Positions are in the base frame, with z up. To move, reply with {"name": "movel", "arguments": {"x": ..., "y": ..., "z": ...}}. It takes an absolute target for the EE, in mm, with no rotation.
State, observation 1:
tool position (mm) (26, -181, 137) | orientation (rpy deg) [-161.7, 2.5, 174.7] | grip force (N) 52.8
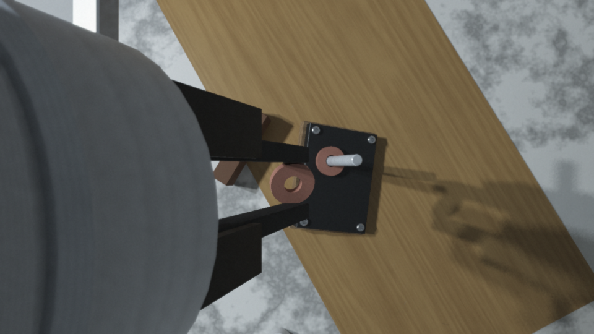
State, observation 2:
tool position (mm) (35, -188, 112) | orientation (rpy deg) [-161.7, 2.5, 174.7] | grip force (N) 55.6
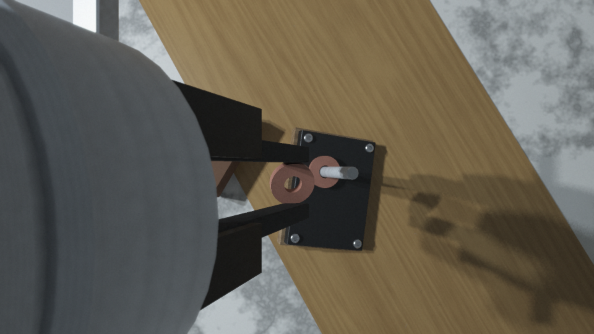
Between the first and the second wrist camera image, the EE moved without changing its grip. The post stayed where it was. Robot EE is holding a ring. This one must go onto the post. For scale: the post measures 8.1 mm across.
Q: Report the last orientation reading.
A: [-161.7, 2.5, 174.7]
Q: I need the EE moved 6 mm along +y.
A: {"name": "movel", "arguments": {"x": 35, "y": -182, "z": 112}}
